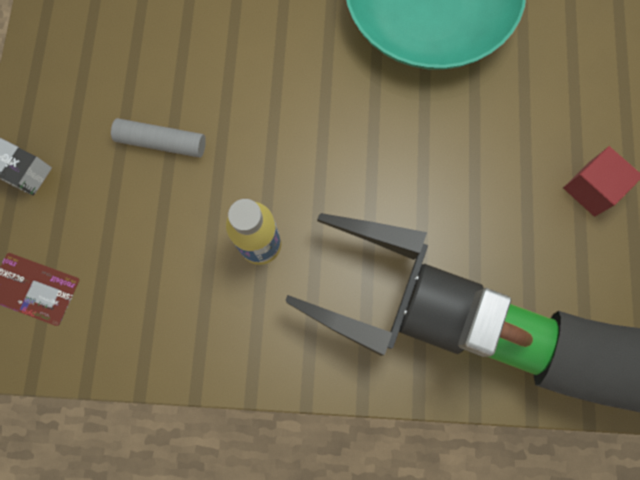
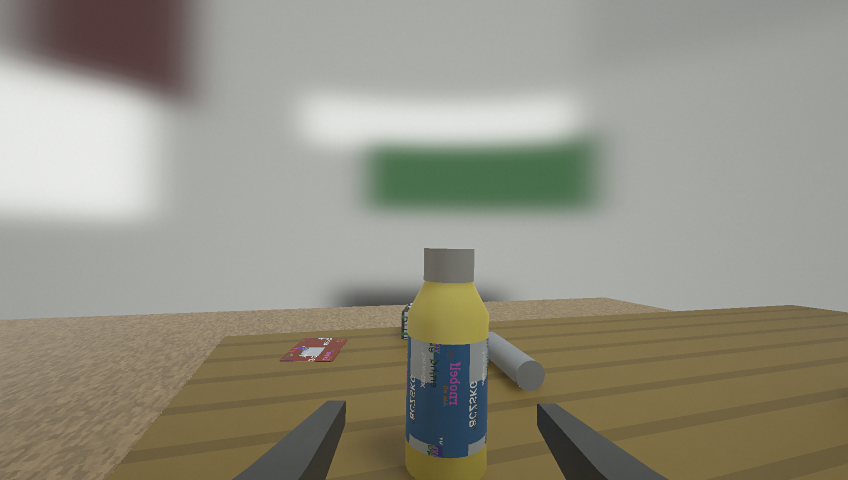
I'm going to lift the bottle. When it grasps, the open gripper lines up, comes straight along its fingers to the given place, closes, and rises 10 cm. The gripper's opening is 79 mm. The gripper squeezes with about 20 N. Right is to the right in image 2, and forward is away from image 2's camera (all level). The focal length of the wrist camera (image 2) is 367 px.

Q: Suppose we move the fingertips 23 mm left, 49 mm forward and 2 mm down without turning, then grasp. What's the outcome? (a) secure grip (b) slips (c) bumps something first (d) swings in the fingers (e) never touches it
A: c

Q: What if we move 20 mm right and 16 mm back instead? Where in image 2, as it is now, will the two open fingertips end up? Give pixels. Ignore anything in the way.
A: [391, 431] and [604, 434]

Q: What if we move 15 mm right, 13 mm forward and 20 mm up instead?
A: [387, 353] and [562, 356]
